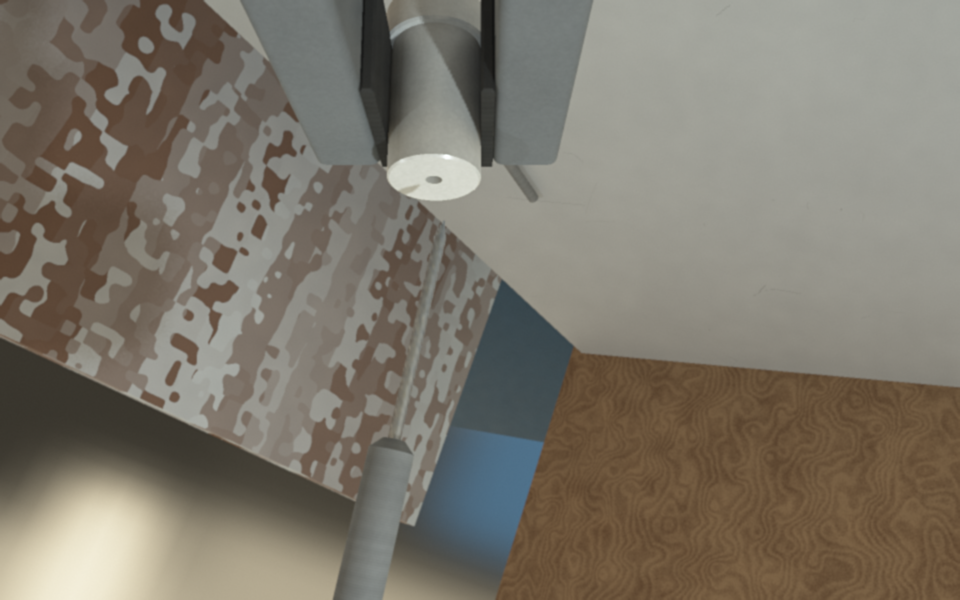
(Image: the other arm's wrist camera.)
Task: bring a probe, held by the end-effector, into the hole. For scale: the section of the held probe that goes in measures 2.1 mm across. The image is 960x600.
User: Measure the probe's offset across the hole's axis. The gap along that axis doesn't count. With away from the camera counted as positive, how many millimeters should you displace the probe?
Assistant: 3.2 mm

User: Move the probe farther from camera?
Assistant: Yes

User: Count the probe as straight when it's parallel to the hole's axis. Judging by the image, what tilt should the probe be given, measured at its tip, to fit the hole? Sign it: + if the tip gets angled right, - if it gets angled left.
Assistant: -11°

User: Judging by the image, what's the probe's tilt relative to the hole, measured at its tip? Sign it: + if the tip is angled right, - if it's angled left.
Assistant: 11°

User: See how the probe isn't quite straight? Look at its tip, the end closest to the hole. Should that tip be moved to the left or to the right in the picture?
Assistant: Left

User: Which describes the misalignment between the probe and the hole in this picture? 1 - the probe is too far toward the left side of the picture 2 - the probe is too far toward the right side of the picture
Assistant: 2

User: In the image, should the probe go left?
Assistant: Yes

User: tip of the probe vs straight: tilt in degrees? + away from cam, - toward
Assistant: -5°
